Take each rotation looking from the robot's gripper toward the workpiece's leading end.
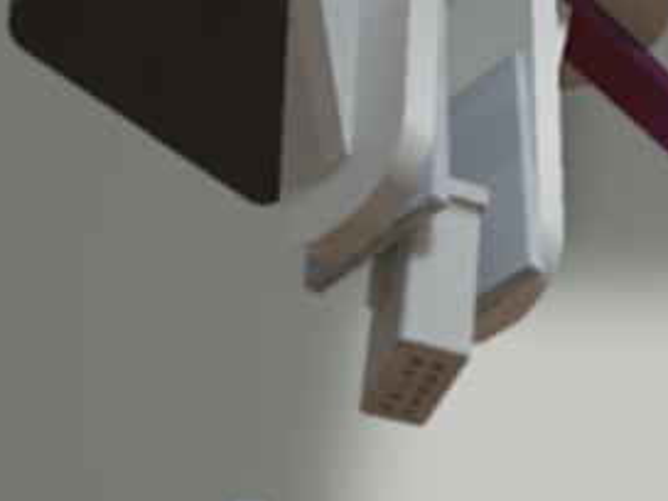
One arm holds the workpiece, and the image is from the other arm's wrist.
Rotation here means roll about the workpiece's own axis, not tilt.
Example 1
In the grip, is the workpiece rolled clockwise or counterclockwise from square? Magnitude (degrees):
26° clockwise

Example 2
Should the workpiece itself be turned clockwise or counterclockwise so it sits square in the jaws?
counterclockwise
